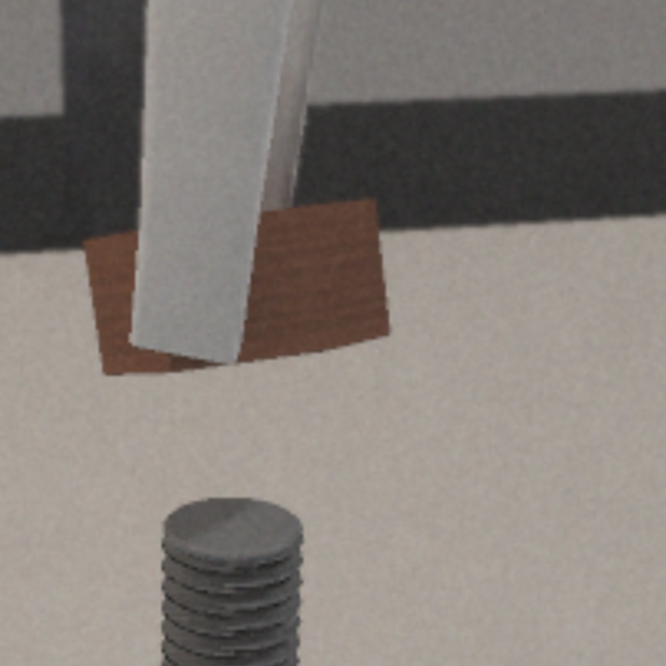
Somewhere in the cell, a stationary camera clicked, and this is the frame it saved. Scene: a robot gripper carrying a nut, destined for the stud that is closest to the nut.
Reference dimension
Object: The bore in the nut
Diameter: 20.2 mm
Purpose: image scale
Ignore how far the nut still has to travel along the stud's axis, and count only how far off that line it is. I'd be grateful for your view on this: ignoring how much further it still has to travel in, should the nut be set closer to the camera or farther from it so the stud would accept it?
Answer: farther
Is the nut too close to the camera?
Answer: Yes.
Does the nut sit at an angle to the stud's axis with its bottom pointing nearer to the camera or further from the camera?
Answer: nearer
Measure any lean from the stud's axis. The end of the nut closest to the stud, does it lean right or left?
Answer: It leans right.
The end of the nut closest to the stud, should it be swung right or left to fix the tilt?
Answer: It should be swung left.
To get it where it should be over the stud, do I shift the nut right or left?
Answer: left
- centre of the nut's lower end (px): (246, 355)
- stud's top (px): (232, 523)
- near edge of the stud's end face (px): (232, 550)
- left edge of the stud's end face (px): (166, 521)
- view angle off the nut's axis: 87°
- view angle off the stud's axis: 66°
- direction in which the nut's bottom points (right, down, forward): [0.14, 0.97, 0.20]
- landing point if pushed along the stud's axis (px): (242, 540)
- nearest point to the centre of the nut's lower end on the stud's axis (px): (236, 341)
